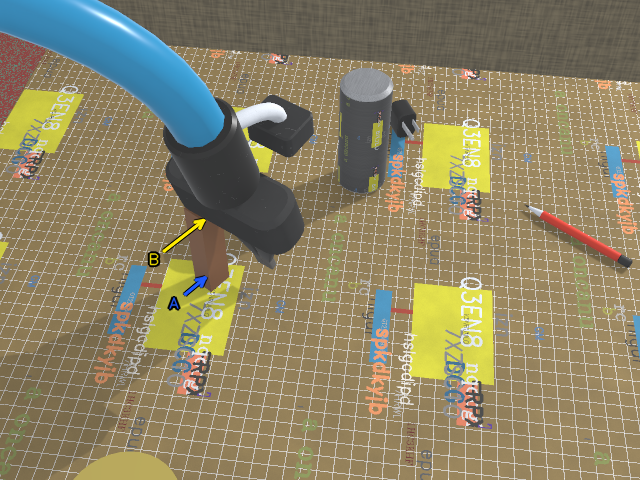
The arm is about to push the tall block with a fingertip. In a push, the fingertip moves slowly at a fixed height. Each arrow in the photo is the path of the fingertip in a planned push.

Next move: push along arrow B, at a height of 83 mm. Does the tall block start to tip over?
Yes.
